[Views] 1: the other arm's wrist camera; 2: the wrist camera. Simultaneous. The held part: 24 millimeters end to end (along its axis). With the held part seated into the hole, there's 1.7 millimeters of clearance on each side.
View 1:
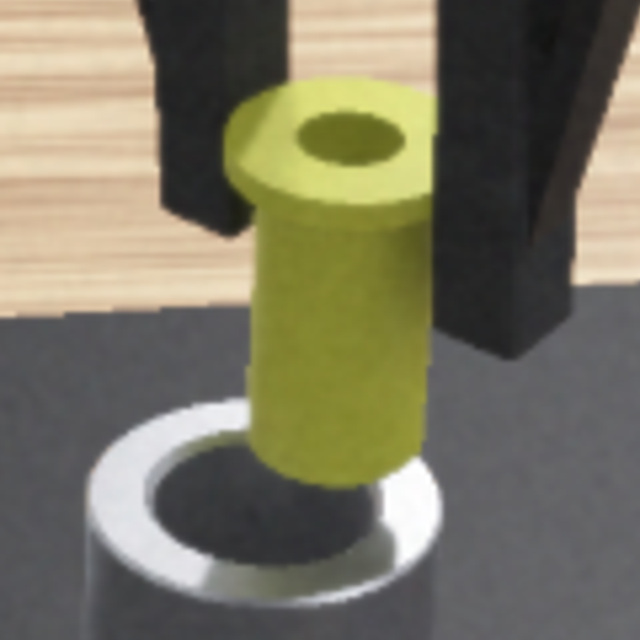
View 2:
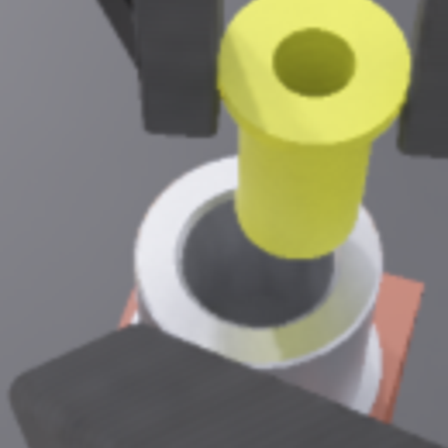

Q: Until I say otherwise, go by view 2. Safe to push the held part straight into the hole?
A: Not yet. Move the held part 4 mm to the left and 3 mm toward the viewer. Then push it straight in.
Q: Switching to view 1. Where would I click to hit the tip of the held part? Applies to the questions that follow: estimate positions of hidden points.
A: [334, 434]
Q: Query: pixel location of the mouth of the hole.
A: [263, 495]
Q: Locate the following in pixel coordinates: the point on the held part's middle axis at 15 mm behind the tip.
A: [344, 249]
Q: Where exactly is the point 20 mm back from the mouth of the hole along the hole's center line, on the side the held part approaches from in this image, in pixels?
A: [275, 247]
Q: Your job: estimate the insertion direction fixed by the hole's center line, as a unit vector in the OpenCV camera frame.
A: [-0.02, 0.87, 0.50]
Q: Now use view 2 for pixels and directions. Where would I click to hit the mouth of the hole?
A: [258, 256]
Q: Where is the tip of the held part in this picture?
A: [297, 205]
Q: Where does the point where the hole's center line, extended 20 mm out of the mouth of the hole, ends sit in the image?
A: [264, 141]
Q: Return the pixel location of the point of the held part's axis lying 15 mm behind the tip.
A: [307, 119]
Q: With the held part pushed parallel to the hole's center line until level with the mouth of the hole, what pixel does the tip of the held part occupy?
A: [295, 231]
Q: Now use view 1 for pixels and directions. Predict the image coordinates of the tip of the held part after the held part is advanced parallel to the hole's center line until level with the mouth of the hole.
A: [331, 494]
